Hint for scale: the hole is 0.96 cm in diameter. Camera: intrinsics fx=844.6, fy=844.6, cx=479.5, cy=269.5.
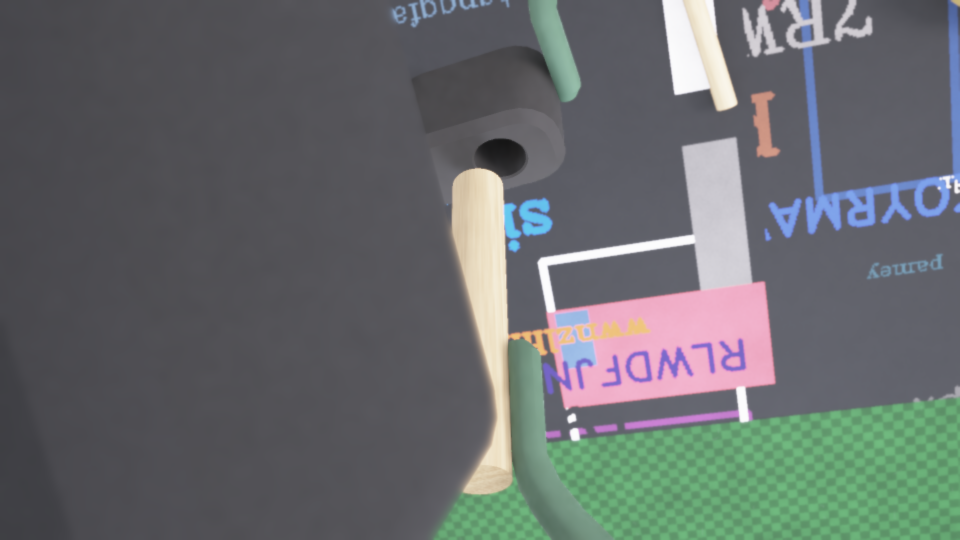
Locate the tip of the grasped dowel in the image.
[477, 186]
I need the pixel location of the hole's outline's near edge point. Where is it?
[499, 139]
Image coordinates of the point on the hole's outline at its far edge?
[500, 178]
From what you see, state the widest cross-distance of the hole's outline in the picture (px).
52 px
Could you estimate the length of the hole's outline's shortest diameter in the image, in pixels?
38 px
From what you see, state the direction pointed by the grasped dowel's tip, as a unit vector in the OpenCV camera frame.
[-0.01, -0.77, 0.64]
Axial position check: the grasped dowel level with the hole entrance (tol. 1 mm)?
No
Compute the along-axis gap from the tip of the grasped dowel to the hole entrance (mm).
6.8 mm
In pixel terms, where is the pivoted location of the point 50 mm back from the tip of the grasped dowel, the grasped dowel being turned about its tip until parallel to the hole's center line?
[481, 438]
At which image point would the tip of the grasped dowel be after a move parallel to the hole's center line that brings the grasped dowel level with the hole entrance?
[477, 160]
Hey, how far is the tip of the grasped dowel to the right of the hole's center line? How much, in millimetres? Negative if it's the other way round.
-4.2
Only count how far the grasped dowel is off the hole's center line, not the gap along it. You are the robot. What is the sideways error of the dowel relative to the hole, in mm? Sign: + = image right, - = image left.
-4.2 mm
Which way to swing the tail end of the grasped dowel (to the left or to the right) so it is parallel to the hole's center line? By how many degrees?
0°
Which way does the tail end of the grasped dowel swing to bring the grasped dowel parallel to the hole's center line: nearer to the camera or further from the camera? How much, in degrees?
0°
